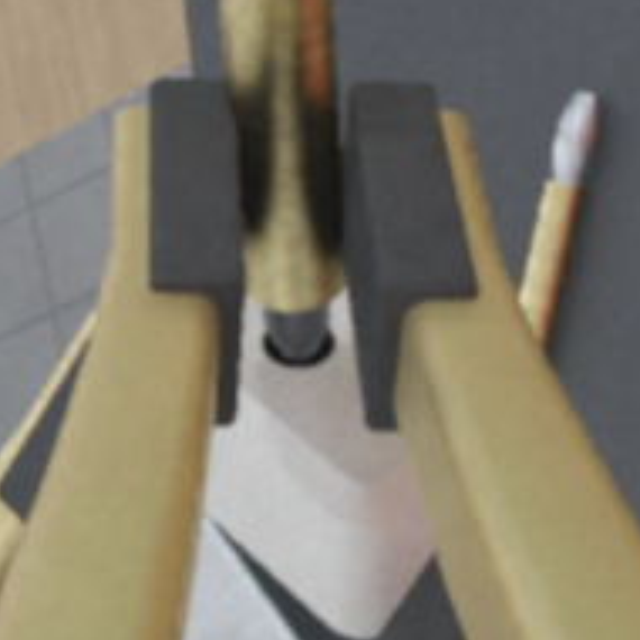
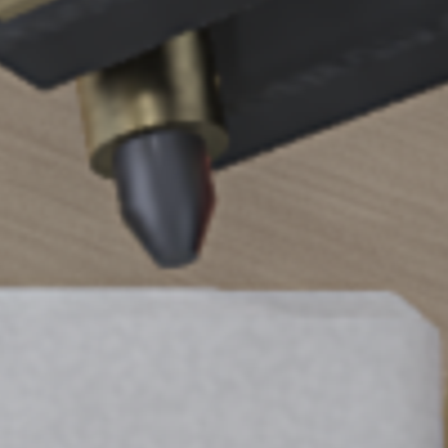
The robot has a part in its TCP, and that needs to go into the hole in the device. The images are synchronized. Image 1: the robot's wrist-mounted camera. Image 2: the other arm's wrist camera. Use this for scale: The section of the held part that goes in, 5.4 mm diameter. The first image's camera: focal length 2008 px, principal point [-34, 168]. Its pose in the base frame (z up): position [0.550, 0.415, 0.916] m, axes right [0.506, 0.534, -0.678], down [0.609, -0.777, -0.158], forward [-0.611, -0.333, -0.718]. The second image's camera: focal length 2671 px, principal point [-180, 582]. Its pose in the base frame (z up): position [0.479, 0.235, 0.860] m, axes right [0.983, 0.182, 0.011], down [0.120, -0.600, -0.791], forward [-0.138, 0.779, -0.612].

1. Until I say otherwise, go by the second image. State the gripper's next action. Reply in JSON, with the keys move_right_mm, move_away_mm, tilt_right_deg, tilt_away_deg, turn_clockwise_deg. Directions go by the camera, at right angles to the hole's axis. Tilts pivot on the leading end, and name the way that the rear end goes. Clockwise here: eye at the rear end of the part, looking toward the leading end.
{"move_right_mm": -3.1, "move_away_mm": 2.2, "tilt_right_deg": 9, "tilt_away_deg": -3, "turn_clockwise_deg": 0}
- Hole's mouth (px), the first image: [298, 342]
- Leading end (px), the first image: [299, 349]
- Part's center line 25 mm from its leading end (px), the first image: [280, 70]
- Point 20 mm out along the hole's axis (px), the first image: [295, 152]
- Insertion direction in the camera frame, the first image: [0.12, 0.76, 0.64]
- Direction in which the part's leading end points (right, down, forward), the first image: [0.14, 0.85, 0.51]
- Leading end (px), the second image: [177, 260]
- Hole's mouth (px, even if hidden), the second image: [122, 324]
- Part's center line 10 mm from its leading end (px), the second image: [149, 97]
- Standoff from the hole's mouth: 3.0 mm
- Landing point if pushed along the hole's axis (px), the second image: [177, 312]
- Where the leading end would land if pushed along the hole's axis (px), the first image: [299, 376]
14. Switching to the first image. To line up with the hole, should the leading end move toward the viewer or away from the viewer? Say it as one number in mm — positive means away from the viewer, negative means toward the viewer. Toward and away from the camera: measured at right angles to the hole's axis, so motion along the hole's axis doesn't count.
+3.8
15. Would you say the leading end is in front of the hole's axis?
Yes
